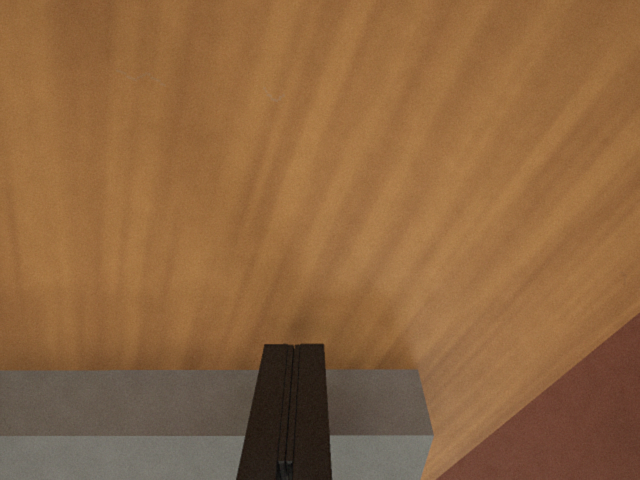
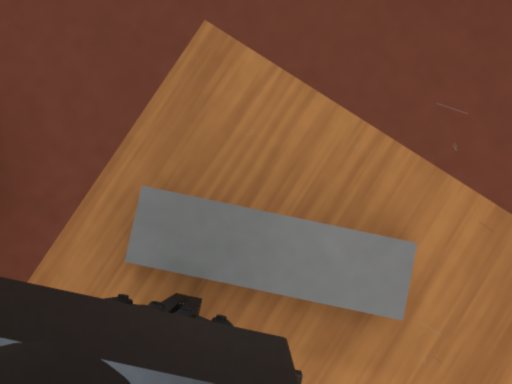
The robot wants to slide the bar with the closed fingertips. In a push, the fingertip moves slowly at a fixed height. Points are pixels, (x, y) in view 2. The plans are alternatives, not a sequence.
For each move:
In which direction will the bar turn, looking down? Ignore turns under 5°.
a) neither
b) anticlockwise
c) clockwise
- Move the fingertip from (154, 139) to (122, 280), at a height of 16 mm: b
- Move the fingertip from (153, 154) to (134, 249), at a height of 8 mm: b
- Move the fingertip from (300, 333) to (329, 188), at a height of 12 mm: b
